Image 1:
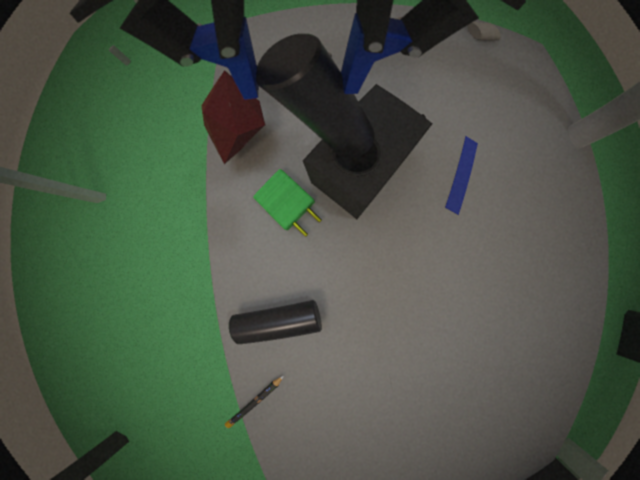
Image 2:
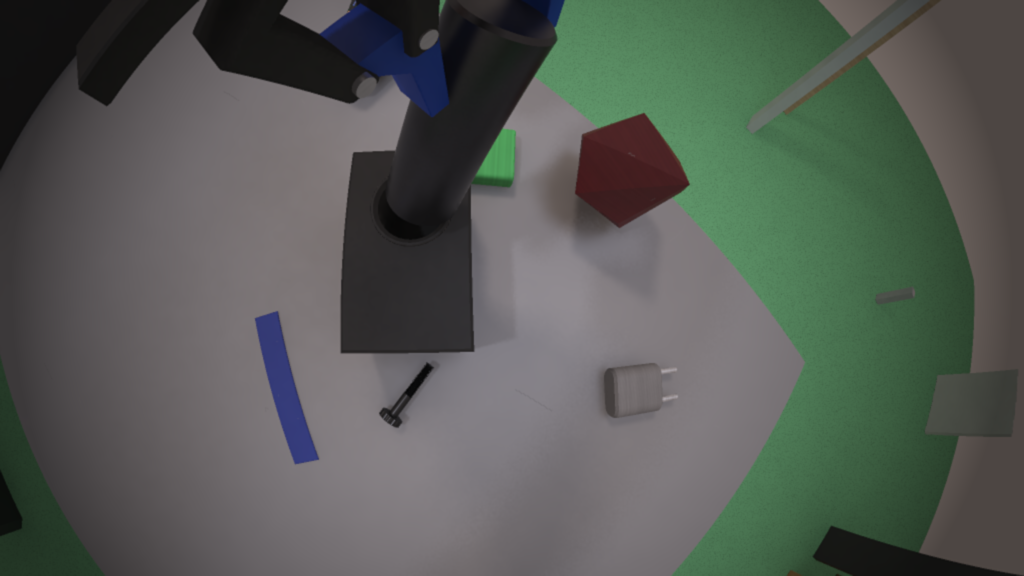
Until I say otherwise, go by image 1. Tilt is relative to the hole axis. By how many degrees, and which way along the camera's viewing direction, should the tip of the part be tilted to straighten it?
5° toward the camera
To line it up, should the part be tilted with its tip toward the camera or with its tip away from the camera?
Tilt it 5° with its tip toward the camera.
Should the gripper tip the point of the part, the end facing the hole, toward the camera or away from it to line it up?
Toward the camera
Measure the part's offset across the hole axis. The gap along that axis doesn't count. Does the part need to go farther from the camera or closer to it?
Closer to the camera, by 4.0 mm.
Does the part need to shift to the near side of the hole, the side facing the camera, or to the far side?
near
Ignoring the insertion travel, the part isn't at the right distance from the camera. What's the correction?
Bring it closer to the camera.
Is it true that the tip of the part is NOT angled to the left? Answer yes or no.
yes
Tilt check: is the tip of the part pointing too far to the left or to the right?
right
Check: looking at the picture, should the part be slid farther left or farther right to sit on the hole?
Farther right
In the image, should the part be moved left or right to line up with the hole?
Right
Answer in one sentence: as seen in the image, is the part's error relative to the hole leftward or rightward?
Its error is leftward.
